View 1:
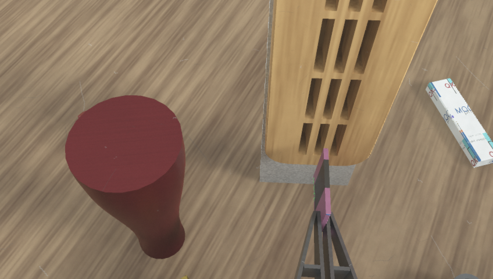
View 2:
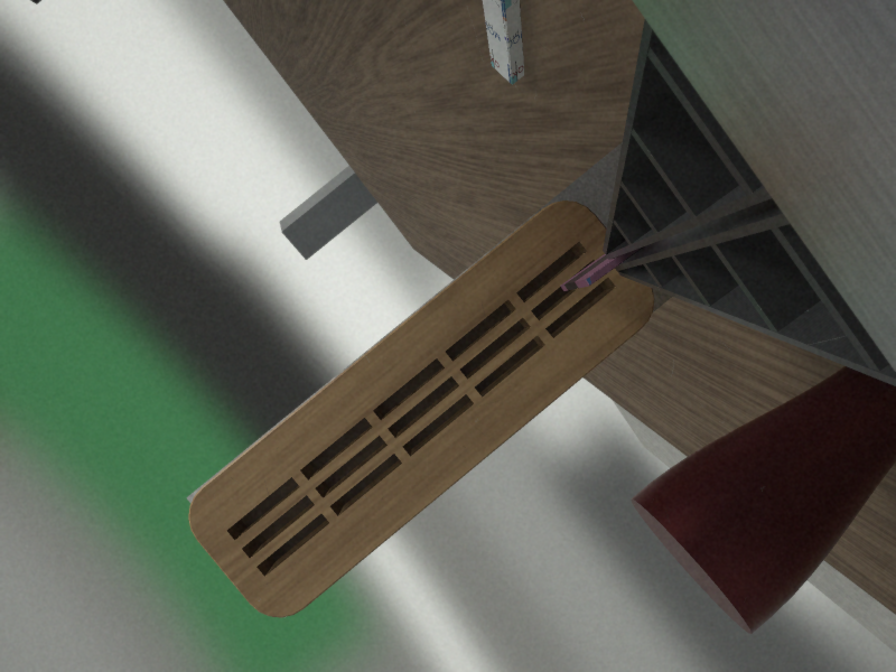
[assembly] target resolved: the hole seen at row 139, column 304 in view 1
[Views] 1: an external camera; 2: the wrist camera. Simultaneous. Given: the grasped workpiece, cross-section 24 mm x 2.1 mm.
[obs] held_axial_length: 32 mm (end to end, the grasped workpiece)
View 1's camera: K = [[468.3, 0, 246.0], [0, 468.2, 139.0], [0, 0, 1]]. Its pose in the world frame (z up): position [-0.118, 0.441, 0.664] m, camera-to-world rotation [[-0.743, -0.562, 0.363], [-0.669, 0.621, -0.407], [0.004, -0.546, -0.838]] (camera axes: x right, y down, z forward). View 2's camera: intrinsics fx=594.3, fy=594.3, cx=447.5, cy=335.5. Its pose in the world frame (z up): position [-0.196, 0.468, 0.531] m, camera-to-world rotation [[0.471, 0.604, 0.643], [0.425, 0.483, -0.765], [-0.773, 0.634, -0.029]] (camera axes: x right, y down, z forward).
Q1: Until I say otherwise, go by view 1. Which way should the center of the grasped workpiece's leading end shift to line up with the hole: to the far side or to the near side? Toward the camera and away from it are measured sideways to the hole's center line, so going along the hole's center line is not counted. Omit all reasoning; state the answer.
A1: Near side

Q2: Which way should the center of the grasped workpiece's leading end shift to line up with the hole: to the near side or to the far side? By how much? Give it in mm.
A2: 11 mm to the near side

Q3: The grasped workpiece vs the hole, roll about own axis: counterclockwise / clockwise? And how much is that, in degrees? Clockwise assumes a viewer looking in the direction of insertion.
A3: 4° clockwise

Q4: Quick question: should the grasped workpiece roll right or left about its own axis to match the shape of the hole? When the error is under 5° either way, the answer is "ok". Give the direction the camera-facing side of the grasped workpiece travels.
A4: ok

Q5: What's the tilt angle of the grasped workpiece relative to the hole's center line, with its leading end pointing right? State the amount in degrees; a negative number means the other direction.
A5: 1

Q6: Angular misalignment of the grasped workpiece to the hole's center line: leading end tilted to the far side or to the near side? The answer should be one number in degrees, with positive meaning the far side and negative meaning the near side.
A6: 3

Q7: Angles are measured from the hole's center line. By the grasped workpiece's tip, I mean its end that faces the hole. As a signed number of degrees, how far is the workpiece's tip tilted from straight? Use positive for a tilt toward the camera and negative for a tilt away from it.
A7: -3°
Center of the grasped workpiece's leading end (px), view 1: [320, 162]
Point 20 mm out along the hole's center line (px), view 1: [305, 179]
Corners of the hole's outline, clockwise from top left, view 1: [303, 122], [312, 123], [306, 154], [297, 154]
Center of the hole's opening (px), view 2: [580, 307]
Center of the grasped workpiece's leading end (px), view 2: [593, 265]
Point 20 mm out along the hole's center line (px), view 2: [598, 303]
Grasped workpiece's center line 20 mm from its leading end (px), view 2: [612, 259]
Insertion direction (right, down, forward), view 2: [-0.03, 0.01, 1.00]
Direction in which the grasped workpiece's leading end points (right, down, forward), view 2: [-0.01, -0.03, 1.00]
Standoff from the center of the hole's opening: 6 mm
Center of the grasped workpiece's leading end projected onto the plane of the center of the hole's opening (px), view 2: [588, 268]
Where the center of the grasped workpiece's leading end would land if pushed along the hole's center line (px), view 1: [319, 152]
